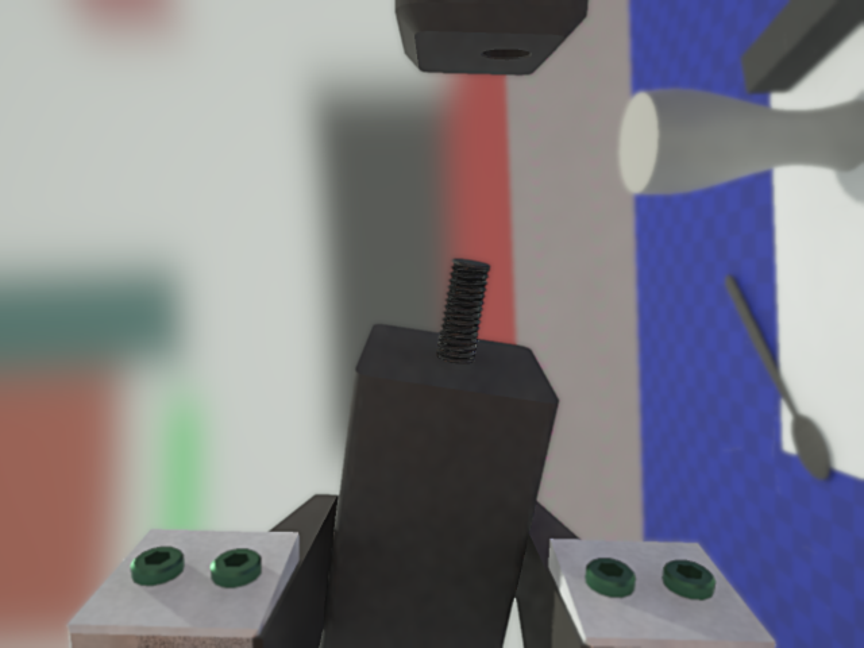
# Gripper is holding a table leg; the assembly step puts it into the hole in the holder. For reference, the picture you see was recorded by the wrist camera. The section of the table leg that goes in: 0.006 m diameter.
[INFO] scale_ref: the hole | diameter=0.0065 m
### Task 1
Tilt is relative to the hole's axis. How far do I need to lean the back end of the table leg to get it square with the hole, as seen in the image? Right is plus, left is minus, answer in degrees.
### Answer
7°
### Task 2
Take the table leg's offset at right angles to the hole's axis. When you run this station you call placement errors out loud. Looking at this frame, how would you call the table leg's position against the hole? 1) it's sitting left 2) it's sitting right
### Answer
1
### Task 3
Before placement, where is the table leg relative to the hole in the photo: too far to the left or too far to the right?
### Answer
It's too far to the left.
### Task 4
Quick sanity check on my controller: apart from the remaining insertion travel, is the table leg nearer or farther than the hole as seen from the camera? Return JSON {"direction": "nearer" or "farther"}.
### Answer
{"direction": "nearer"}
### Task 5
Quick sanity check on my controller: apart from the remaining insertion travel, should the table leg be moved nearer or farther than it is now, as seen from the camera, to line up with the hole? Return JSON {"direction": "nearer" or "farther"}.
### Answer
{"direction": "farther"}
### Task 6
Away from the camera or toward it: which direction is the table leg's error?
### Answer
Toward the camera.
